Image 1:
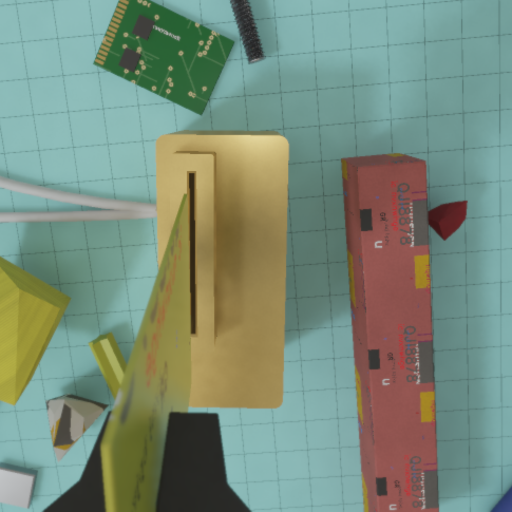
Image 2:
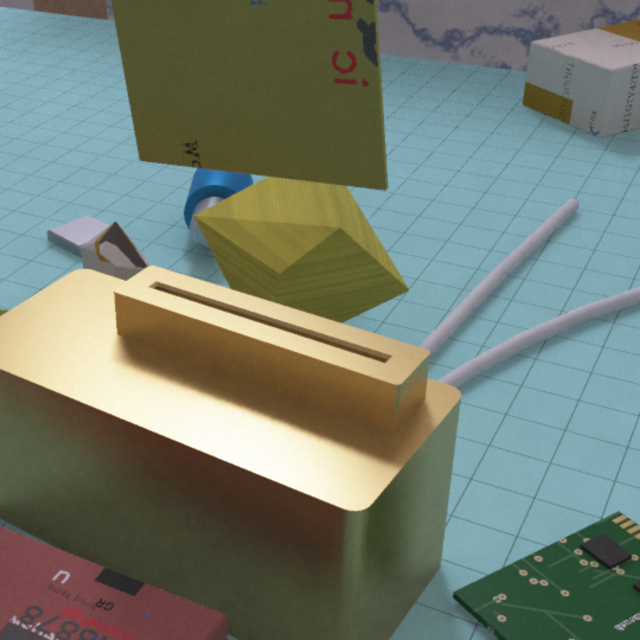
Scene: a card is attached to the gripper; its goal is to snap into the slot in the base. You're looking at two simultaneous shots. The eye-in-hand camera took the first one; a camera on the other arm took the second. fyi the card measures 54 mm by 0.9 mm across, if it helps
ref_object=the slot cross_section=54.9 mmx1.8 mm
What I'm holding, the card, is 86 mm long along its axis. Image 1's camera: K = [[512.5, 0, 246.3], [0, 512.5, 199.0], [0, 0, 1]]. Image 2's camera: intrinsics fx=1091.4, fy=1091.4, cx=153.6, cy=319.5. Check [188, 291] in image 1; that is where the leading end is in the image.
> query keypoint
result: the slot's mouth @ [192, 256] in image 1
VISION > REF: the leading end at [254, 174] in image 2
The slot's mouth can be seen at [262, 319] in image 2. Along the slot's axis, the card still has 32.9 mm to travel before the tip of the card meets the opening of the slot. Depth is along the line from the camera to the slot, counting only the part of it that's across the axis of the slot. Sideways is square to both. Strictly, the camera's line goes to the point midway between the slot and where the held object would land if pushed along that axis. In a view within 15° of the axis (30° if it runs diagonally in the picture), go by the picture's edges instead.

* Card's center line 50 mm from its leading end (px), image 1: [165, 422]
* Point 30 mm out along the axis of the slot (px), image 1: [178, 287]
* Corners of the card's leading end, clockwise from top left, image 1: [184, 198], [187, 198], [191, 375], [188, 375]
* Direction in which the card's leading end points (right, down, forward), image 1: [-0.03, -0.27, 0.96]
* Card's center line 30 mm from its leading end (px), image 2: [234, 14]
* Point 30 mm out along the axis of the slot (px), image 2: [263, 183]
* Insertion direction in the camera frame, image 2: [0.04, 0.86, 0.51]
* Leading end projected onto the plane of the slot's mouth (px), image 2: [253, 325]
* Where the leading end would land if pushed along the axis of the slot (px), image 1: [201, 257]
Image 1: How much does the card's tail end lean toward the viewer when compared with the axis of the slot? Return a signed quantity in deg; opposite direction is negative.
-4.7
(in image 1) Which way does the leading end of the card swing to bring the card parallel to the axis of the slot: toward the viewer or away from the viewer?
Away
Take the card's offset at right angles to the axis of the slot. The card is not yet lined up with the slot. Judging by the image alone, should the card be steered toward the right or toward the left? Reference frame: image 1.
Toward the left
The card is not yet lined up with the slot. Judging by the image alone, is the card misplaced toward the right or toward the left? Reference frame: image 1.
Toward the right
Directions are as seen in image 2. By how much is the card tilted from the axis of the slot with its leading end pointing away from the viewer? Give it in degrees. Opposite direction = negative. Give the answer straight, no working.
-0.7
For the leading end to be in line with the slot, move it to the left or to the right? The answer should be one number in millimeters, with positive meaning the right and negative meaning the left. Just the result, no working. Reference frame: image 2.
+1.7
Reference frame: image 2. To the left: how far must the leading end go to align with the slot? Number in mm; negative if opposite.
-1.7
